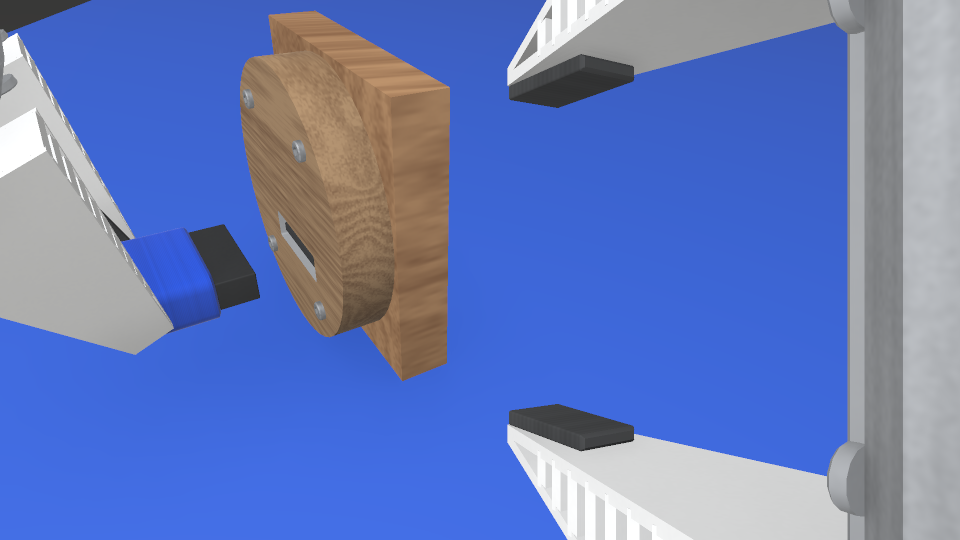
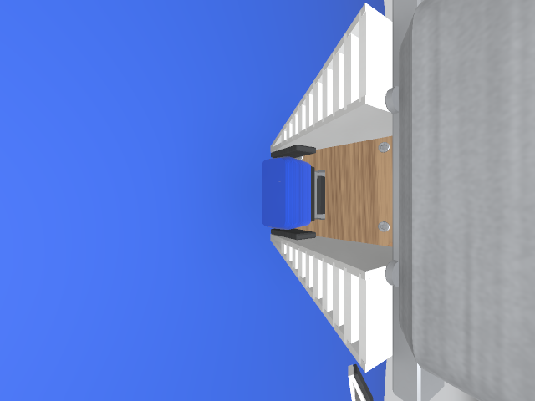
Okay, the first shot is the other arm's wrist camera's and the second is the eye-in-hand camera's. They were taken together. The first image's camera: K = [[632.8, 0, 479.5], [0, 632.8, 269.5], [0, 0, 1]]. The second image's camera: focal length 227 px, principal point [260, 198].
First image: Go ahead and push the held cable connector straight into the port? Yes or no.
Yes. It's lined up and straight, so slide it straight in.
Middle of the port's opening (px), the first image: [296, 244]
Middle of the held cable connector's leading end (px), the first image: [241, 259]
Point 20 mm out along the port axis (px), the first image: [222, 264]
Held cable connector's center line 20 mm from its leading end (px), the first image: [161, 281]
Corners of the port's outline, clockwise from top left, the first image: [277, 209], [313, 256], [316, 282], [281, 234]
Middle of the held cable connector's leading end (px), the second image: [307, 194]
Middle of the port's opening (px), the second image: [318, 194]
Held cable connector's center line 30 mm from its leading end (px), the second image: [279, 193]
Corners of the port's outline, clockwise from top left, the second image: [311, 171], [325, 170], [325, 219], [311, 219]
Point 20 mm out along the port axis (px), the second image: [304, 194]
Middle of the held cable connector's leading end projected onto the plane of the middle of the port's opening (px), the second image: [318, 194]
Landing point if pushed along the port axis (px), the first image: [296, 244]
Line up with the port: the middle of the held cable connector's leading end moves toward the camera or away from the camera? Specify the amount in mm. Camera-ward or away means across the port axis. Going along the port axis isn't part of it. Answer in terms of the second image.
0.0 mm
